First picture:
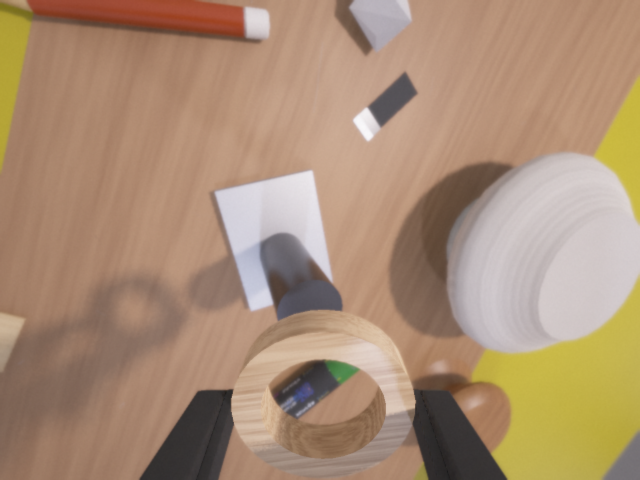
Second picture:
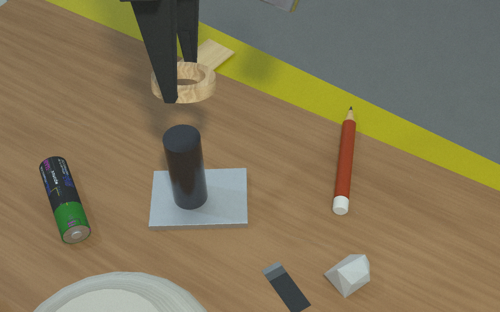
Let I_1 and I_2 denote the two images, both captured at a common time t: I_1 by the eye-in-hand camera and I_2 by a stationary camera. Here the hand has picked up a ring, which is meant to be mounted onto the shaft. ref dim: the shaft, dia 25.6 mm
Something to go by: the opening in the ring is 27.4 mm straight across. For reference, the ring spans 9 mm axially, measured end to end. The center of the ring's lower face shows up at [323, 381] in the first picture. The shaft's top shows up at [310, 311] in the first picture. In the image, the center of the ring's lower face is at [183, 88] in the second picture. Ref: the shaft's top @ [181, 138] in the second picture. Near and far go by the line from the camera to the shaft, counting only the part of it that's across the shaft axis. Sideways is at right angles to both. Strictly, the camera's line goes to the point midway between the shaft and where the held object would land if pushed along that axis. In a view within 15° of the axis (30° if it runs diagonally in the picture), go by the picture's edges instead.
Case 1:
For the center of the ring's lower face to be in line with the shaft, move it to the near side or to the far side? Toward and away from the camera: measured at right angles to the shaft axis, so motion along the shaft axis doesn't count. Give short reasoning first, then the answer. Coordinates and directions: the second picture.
The second picture: leading end at [183, 88], shaft at [181, 138]
The first picture: leading end at [323, 381], shaft at [310, 311]
Let g be the gap along the axis, d the offset away from the second picture's camera, and s the offset to the right in the second picture
s ≈ 6.3 mm
In the second picture it looks 30.7 mm out along the axis: 0.68 g + 0.74 d - 0.01 s = 30.7
In the first picture it looks -5.0 mm across the axis (right is positive): -1.0 d + 0.06 s = -5.0
Solving: g = 39.4 mm, d = 5.4 mm
Final answer: Near side
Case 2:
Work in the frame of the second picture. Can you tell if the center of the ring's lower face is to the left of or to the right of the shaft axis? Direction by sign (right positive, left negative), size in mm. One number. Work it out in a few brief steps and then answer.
Leading end at [183, 88], shaft at [181, 138]
Gap along the axis ≈ 39.6 mm
Pushed straight on, it lands at [189, 131]
Its miss has a component of 9.4 px right
Scale that way ≈ 1.49 px/mm
Offset = 9.4 / 1.49 = 6.3 mm
Final answer: 6.3
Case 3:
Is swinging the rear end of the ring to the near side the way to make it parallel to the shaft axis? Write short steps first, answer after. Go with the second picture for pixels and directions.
If it were straight, the ring would be seen about 47° from end-on
It's seen about 63° from end-on
Its rear end leans 63 - 47 = 16° to the far side, so its leading end points to the near side
Final answer: Yes
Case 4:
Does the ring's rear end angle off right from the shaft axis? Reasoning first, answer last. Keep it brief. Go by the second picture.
Leading end at [183, 88]
10 mm back along its center line: [183, 74]
If it were straight, that would be at [182, 76]
The difference has a component of 1.8 px right
At about 1.62 px/mm, that's 1.8 / 1.62 = 1.1 mm
Its rear end leans asin(1.1 / 10) = 6° that way, so its leading end points left
Final answer: Yes
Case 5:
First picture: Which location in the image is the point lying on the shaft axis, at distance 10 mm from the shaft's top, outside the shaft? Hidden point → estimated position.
[318, 325]
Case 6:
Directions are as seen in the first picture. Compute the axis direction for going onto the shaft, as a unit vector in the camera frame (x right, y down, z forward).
[-0.29, -0.30, 0.91]
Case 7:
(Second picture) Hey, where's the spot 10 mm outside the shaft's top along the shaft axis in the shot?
[179, 128]
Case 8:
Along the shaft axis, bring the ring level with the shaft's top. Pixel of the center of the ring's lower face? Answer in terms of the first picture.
[291, 303]
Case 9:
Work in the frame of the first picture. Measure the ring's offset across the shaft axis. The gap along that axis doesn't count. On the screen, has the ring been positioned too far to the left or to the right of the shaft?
It has been positioned too far to the left.
